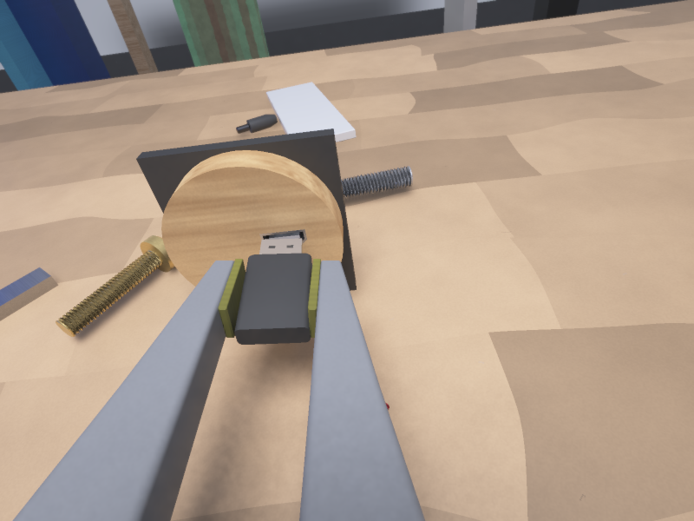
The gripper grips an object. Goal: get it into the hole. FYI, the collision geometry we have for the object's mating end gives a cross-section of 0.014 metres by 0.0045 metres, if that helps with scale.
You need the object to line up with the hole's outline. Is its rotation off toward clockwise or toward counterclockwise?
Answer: It's off toward clockwise.

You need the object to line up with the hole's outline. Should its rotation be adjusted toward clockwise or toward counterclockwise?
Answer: It should be adjusted toward counterclockwise.

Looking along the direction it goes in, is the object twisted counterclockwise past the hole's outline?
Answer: No.

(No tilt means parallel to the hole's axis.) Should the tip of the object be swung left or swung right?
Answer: It should be swung right.

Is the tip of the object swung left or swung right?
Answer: It's swung left.

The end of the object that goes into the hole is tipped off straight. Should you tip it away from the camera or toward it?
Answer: away

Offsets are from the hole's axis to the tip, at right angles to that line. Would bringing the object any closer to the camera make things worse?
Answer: Yes

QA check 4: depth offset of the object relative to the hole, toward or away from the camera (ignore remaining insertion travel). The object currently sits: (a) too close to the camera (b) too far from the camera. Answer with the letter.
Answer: a

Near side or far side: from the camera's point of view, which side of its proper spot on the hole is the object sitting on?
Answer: Near side
